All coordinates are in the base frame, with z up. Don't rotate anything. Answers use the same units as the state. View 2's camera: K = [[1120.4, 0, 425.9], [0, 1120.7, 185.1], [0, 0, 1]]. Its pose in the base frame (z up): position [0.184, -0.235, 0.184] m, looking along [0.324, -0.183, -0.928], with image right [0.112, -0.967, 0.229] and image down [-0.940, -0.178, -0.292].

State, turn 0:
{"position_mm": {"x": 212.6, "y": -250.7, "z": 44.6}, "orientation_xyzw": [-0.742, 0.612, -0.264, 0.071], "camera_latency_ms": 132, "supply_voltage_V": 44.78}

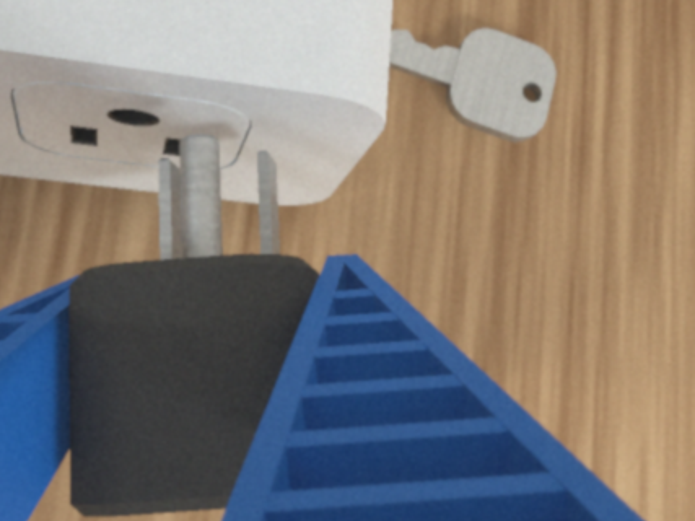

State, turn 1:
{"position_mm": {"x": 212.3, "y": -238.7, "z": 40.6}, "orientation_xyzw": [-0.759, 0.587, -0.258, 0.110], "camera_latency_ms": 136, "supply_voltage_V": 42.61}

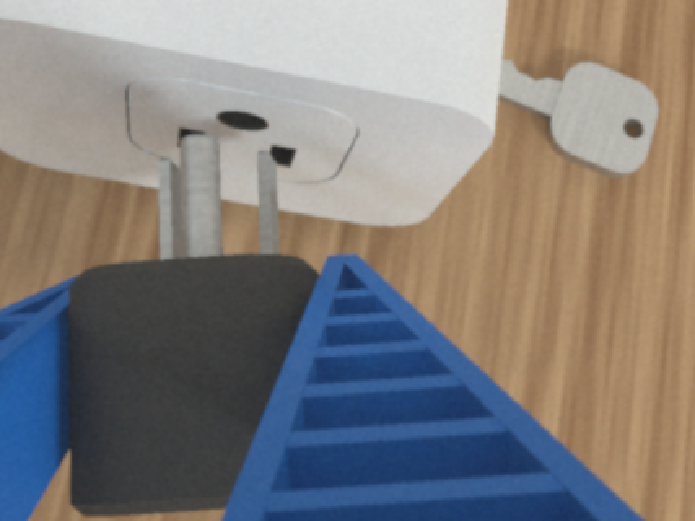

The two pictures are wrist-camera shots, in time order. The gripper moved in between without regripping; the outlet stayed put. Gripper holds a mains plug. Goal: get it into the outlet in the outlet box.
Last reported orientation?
[-0.759, 0.587, -0.258, 0.110]
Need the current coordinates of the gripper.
{"x": 212.3, "y": -238.7, "z": 40.6}
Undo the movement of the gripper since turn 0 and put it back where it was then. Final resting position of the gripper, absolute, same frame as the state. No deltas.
{"x": 212.6, "y": -250.7, "z": 44.6}
